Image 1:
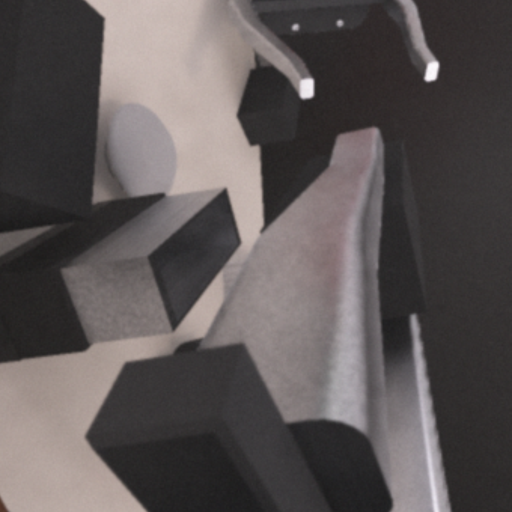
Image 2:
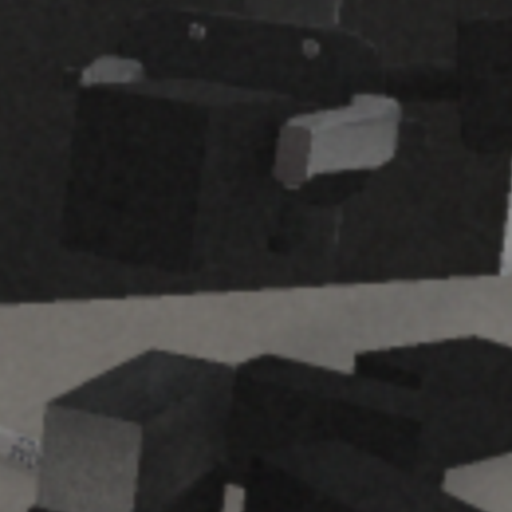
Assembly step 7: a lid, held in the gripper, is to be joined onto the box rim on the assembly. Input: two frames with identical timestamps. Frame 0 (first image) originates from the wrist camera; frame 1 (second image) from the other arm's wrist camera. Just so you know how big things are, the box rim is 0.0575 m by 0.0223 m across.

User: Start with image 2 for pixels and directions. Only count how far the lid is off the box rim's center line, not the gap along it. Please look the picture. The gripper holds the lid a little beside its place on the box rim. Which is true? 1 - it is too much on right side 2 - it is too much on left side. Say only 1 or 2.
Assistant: 1
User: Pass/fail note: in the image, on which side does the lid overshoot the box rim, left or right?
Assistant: Right
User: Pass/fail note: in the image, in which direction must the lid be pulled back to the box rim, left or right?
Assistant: Left
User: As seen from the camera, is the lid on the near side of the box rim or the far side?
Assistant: far
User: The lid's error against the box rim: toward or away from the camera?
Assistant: Away
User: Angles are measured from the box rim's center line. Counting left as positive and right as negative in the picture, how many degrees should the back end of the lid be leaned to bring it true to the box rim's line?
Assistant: 3°
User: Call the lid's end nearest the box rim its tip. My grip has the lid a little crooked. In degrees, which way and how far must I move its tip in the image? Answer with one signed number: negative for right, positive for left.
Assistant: -3°
